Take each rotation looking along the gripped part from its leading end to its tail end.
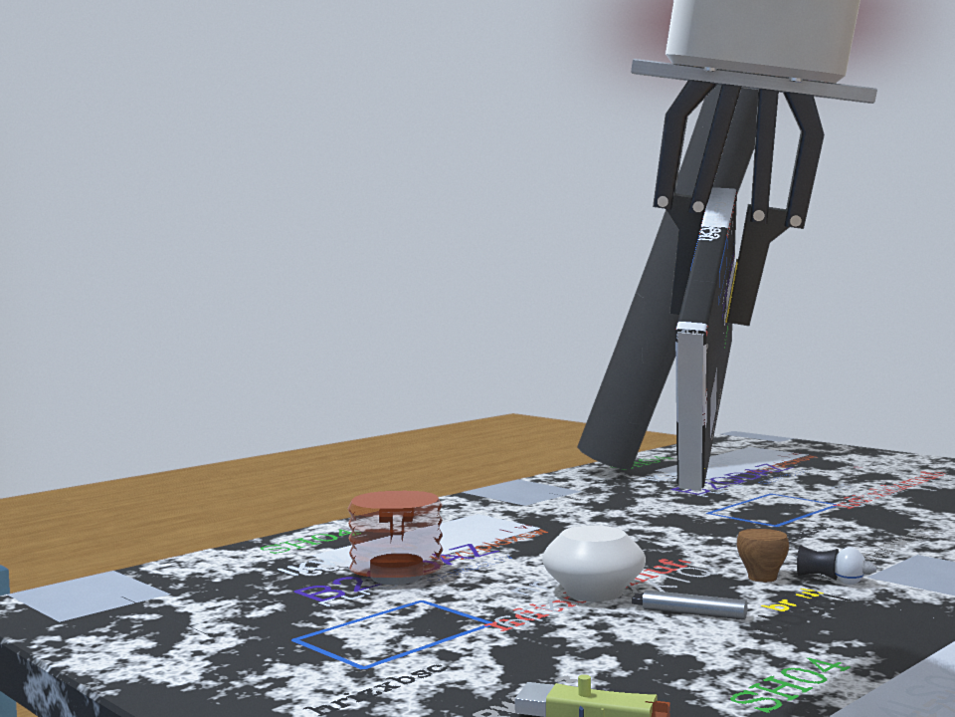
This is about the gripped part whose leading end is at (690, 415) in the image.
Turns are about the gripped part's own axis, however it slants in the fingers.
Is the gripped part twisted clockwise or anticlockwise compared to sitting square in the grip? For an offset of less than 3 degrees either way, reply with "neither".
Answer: Anticlockwise
